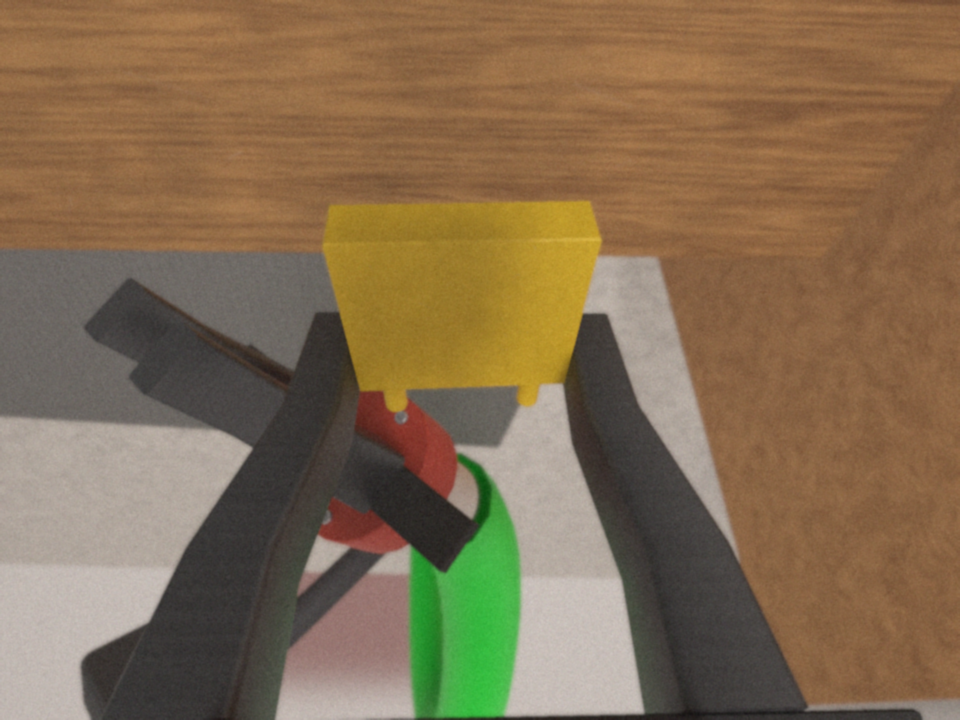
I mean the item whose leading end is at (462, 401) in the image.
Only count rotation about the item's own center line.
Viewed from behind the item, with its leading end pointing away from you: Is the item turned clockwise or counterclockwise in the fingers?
Counterclockwise
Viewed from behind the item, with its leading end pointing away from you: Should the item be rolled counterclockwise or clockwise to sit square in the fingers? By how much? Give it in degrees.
Clockwise, 2.5°
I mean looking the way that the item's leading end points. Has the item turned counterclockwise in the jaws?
Yes
